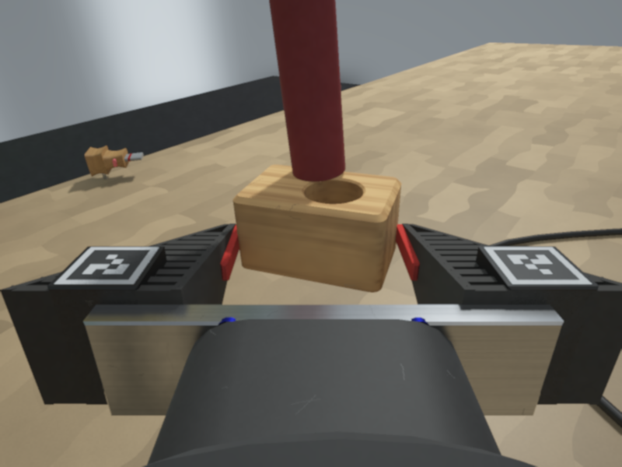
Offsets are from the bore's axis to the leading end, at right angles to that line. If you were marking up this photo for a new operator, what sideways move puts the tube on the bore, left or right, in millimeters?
Right, 4 mm
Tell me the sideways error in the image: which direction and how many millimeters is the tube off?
Left, 4 mm
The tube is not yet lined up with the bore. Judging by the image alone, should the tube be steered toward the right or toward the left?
Toward the right
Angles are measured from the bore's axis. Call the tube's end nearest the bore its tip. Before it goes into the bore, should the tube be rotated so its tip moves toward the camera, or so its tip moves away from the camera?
It should be rotated so its tip moves toward the camera.
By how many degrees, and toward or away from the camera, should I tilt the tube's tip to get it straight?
3 degrees, toward the camera.
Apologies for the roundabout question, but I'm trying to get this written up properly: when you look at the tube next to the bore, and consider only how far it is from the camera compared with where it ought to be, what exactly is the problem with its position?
It's too far from the camera
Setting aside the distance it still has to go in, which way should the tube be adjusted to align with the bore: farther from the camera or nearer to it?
Nearer
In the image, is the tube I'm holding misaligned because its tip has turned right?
Yes
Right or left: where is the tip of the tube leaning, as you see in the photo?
right
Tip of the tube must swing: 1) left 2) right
1
